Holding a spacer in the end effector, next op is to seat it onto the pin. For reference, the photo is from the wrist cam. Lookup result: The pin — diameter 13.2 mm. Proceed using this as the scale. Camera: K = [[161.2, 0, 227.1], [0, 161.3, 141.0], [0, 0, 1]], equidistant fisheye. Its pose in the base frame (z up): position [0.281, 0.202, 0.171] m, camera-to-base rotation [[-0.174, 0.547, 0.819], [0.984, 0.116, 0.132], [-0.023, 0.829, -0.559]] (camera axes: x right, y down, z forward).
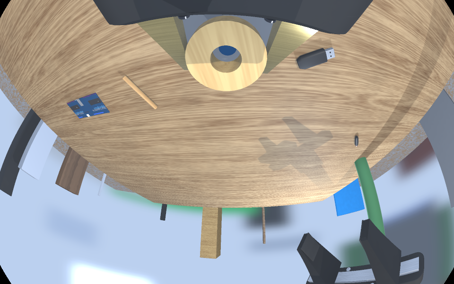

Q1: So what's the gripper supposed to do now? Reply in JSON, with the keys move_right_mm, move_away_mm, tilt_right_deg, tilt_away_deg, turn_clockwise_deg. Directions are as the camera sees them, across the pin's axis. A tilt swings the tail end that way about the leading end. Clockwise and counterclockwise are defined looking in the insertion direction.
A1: {"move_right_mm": 0.7, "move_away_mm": 0.3, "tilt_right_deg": 0, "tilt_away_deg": 0, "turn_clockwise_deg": 0}

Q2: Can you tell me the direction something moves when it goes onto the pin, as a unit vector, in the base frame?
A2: [0.00, 0.00, -1.00]

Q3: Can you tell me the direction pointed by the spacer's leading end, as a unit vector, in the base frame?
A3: [0.00, 0.00, -1.00]

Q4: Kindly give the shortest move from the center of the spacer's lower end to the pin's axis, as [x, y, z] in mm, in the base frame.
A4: [0.2, 0.7, 0.0]
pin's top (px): (227, 47)
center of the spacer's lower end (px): (226, 49)
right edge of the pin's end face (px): (236, 48)
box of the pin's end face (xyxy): [218, 39, 236, 55]
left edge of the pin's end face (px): (218, 47)
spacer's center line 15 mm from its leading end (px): (225, 58)
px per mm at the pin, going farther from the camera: 1.2
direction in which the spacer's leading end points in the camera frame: [0.02, -0.83, 0.56]
